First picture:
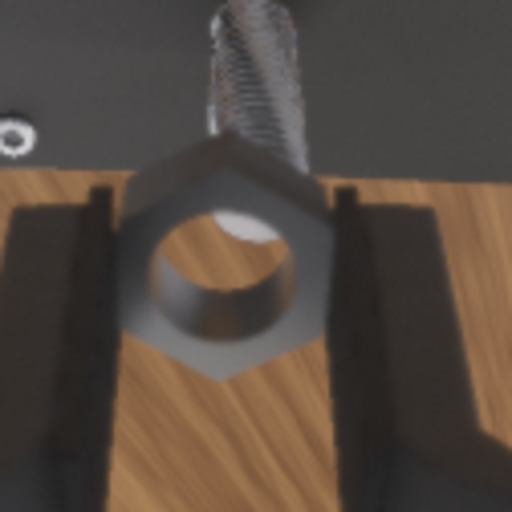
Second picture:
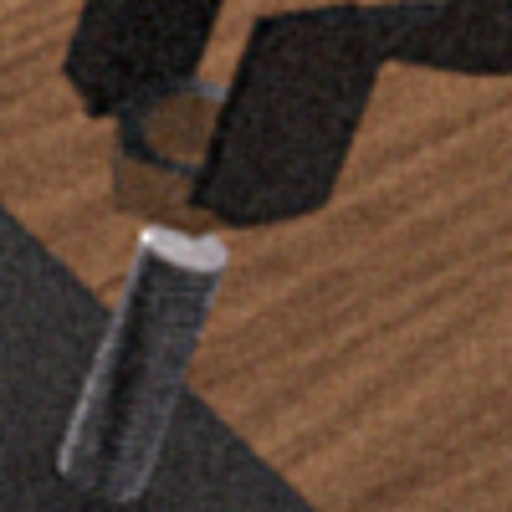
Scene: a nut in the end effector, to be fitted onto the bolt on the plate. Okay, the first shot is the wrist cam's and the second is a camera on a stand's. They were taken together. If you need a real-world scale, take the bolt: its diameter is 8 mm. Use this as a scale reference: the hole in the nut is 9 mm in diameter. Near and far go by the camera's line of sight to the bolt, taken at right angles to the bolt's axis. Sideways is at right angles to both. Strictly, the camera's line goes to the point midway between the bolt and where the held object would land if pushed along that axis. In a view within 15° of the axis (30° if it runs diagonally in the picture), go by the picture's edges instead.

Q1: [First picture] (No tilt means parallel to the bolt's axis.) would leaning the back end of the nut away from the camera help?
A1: yes
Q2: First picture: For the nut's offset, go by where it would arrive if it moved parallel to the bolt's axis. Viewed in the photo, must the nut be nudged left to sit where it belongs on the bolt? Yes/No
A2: No
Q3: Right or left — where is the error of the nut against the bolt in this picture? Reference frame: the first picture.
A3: Left
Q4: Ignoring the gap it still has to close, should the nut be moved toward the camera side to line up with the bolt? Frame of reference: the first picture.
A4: No
